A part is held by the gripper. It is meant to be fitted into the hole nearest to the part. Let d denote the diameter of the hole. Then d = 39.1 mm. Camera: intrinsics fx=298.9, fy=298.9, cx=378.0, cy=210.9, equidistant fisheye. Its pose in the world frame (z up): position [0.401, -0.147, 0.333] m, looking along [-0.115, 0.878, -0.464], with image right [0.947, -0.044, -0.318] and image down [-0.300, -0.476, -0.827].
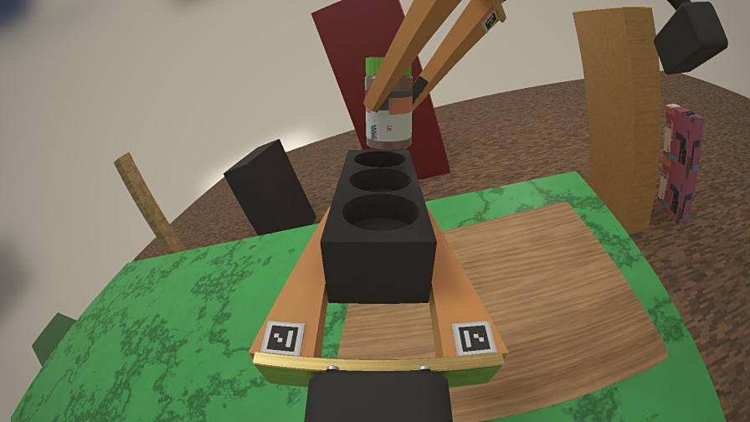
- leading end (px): [388, 145]
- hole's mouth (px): [379, 158]
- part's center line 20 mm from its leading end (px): [388, 118]
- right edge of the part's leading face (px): [408, 145]
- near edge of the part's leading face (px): [389, 151]
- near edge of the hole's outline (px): [379, 167]
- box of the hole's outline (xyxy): [354, 151, 405, 167]
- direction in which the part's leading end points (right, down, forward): [0.01, 0.87, 0.49]
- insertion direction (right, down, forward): [0.00, 0.88, 0.48]
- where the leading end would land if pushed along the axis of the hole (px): [388, 160]
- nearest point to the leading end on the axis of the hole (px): [379, 143]

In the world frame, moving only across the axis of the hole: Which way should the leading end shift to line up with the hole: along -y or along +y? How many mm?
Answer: Can't tell exactly from this view: probably between 1.0 mm +y and 12.0 mm +y. I'd look again from closer, or from another side.

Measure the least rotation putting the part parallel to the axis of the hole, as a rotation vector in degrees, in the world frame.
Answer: [-1, 1, 0]

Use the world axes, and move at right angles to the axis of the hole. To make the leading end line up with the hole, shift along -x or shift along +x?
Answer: -x

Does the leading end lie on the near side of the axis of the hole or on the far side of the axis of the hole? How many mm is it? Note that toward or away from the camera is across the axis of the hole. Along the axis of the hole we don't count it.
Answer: Unclear from this view: probably between 7.0 mm to the near side and 4.0 mm to the far side. I'd look again from closer, or from another side.
